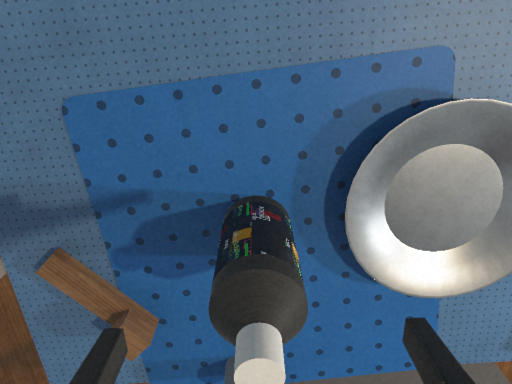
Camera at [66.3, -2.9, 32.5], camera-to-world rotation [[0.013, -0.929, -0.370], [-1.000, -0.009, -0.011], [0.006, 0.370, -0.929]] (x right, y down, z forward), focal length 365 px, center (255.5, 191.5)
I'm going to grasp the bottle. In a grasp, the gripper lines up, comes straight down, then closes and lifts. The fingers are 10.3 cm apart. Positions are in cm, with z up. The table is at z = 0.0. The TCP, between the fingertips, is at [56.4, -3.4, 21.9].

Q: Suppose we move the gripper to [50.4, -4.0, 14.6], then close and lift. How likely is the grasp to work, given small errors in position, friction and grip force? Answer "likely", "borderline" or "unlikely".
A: borderline

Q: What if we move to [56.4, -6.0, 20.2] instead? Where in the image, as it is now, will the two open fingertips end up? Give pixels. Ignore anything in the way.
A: [200, 308] and [448, 299]

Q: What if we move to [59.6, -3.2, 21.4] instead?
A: [113, 258] and [406, 247]

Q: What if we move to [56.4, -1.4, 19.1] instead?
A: [101, 292] and [334, 283]

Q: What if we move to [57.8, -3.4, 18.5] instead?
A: [147, 258] and [379, 249]

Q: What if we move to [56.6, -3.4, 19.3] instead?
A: [144, 290] and [380, 282]

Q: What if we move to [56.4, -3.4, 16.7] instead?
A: [159, 261] and [363, 254]
